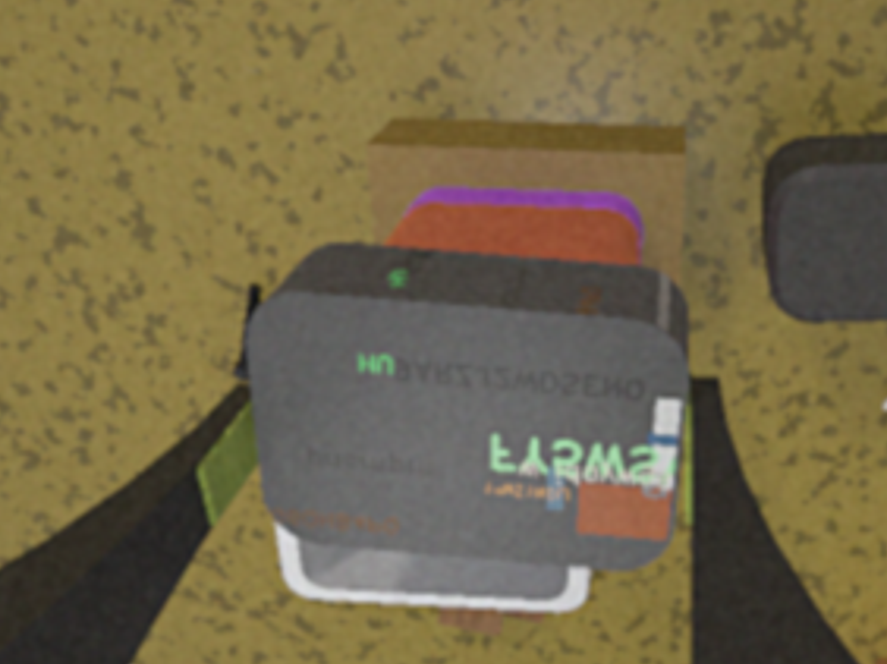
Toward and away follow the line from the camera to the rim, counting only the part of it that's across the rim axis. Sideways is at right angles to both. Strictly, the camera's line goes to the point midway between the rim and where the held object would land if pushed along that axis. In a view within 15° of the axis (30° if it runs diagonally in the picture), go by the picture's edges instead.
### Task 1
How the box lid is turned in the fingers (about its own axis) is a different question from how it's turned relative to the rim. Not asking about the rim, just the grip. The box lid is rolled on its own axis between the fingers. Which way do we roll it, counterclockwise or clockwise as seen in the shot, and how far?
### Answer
Counterclockwise, 6.1°
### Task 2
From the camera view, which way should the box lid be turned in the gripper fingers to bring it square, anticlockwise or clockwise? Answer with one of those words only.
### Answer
anticlockwise
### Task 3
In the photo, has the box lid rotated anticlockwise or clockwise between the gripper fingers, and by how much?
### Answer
It has rotated 6.1° clockwise between the fingers.
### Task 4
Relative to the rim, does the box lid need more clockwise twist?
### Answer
No.
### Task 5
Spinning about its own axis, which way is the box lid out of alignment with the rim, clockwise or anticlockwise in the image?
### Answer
It's out clockwise.
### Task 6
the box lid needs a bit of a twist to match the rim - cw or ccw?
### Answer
ccw
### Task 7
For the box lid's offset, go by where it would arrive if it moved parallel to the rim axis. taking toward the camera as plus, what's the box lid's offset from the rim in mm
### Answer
+30.1 mm
